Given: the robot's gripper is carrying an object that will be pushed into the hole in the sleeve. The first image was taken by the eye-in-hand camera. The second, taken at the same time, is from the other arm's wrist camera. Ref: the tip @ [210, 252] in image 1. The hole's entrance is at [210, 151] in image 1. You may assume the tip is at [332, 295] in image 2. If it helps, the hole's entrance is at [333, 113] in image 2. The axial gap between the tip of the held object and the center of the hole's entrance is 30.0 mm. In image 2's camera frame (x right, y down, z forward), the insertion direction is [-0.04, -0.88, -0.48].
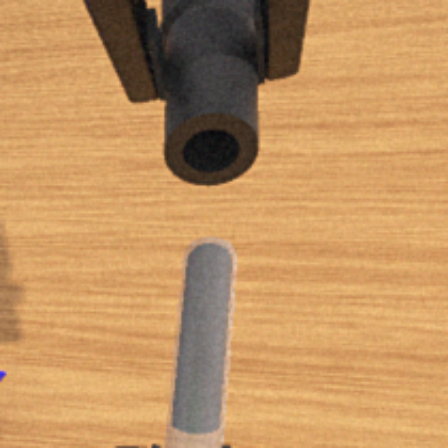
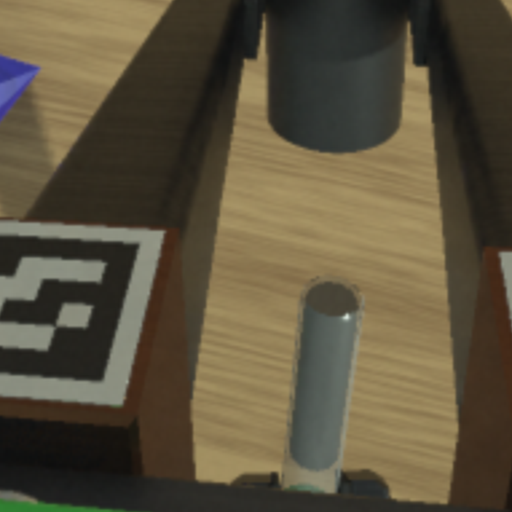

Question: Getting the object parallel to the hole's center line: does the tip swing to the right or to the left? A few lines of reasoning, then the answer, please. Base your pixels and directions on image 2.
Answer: Tip at [332, 295]
30 mm back along its center line: [316, 426]
If it were straight, that would be at [328, 426]
The difference has a component of 11.7 px to the left
At about 5.9 px/mm, that's 11.7 / 5.9 = 2.0 mm
Its rear end leans asin(2.0 / 30) = 4° that way, so its tip points to the right
Answer: left
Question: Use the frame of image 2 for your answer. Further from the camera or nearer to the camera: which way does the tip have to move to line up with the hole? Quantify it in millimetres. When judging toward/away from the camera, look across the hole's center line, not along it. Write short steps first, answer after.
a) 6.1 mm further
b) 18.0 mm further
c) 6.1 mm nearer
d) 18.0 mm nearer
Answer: Image 2: tip at [332, 295], hole at [333, 113]
Image 1: tip at [210, 252], hole at [210, 151]
Let g be the gap along the axis, d the offset away from image 2's camera, and s the offset to the right in image 2
s ≈ 0.7 mm
In image 2 it looks 28.3 mm out along the axis: 0.83 g - 0.56 d = 28.3
In image 1 it looks 17.3 mm out along the axis: 0.72 g + 0.69 d - 0.08 s = 17.3
Solving: g = 30.0 mm, d = -6.1 mm
Answer: a
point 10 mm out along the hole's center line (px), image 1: [210, 190]
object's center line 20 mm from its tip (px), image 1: [202, 345]
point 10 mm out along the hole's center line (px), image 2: [331, 168]
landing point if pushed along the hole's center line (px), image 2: [337, 138]
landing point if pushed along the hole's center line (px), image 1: [211, 128]
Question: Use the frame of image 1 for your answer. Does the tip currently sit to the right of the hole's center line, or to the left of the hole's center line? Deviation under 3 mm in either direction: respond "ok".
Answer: ok
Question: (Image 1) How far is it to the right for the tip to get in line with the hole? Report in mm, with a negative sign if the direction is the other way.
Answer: 0.0
